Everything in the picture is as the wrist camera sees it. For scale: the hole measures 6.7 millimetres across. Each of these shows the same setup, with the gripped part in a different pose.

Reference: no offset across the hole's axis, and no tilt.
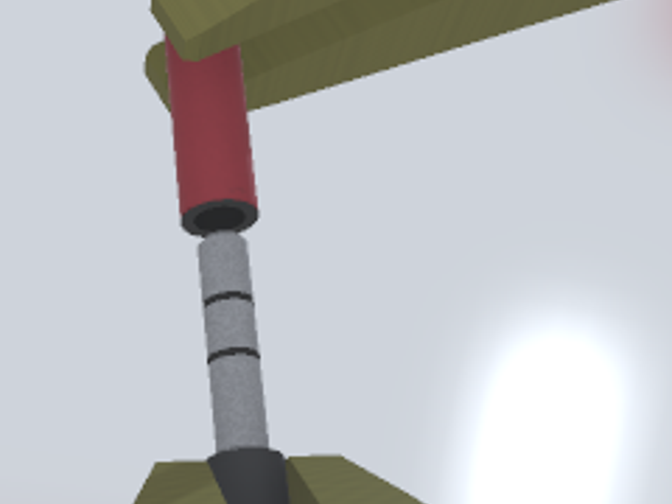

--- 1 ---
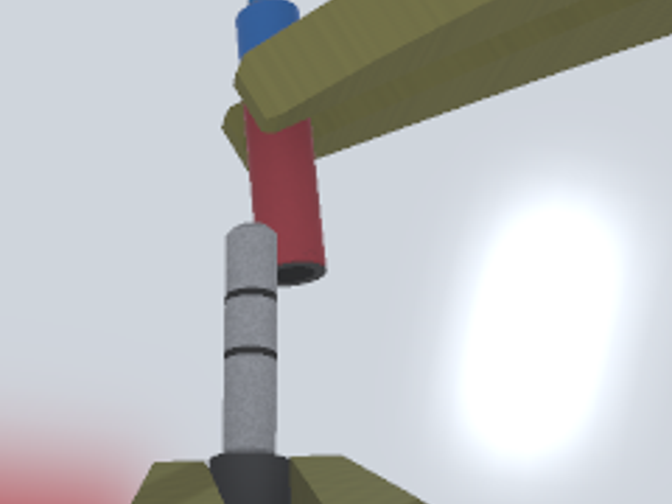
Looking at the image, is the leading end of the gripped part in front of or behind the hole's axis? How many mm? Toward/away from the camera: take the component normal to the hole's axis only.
In front, 32.4 mm

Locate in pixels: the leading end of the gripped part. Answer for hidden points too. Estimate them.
(251, 229)

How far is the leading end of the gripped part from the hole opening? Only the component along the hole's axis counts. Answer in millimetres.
5.4 mm

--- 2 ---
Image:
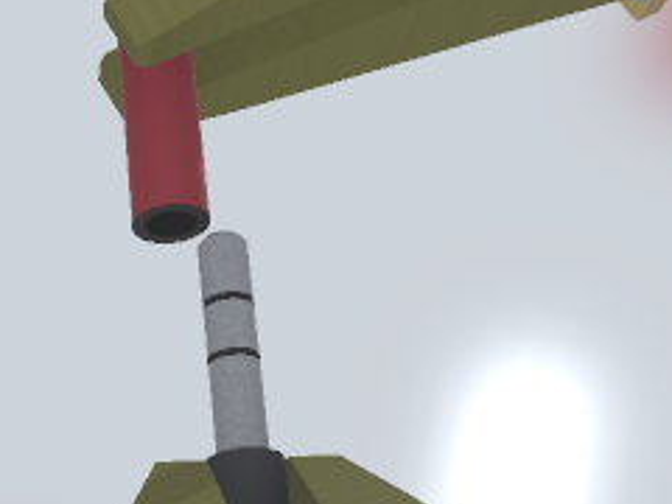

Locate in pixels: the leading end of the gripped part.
(221, 239)

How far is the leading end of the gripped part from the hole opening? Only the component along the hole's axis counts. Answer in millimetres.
2.4 mm

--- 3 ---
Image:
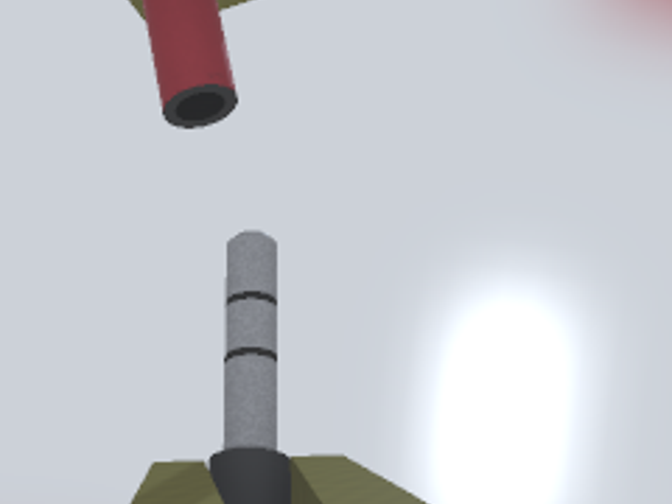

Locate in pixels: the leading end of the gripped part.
(251, 238)

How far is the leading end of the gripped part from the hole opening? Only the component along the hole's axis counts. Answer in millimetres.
20.5 mm

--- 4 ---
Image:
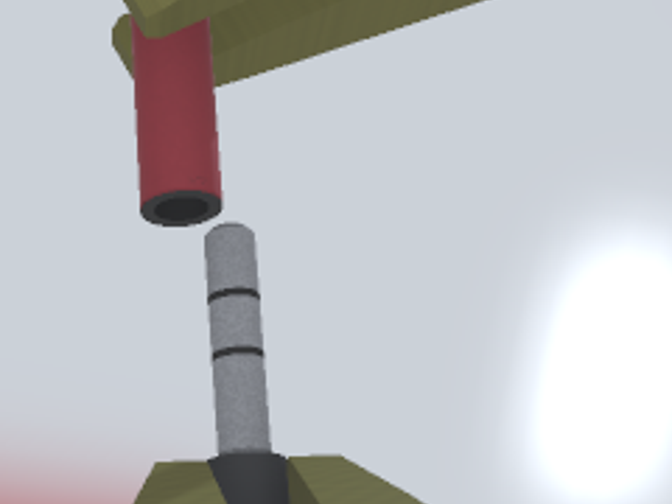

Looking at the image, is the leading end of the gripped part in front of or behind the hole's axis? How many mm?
Behind, 6.8 mm

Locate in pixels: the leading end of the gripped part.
(228, 229)

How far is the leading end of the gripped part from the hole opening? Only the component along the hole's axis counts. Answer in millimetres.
0.2 mm
